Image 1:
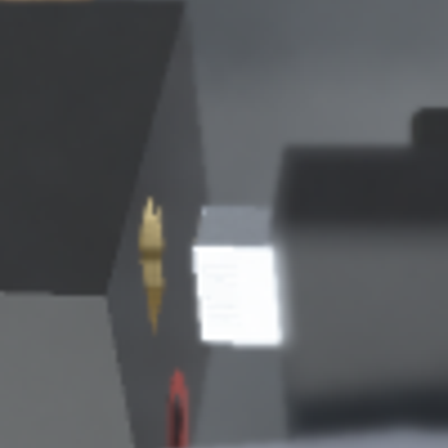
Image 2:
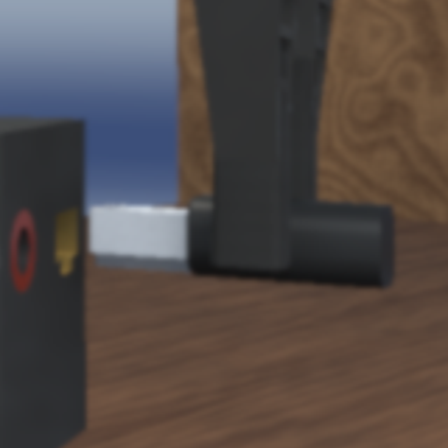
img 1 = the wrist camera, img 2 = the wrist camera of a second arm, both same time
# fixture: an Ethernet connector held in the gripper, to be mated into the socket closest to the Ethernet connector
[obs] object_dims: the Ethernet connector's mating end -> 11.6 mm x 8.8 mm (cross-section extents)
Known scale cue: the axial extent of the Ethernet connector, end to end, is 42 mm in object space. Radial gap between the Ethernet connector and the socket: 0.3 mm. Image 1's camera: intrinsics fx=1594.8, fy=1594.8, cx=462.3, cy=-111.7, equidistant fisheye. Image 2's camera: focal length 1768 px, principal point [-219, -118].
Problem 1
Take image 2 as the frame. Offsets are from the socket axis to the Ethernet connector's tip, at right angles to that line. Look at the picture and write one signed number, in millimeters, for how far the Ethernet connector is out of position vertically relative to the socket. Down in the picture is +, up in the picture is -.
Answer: -1 mm
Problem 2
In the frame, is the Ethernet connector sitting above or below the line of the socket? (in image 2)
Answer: Above
